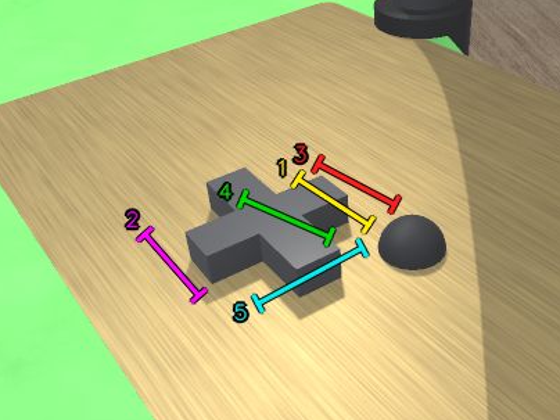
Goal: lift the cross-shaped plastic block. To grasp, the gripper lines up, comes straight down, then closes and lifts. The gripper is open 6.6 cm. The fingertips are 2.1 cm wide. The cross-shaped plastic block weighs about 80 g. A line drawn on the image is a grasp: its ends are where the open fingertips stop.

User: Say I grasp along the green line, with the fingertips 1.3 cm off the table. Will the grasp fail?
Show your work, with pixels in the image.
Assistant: Open fingertips: (242, 199) and (329, 236)
Way in: a finger hits the cross-shaped plastic block at (229, 198).
Answer: Yes.
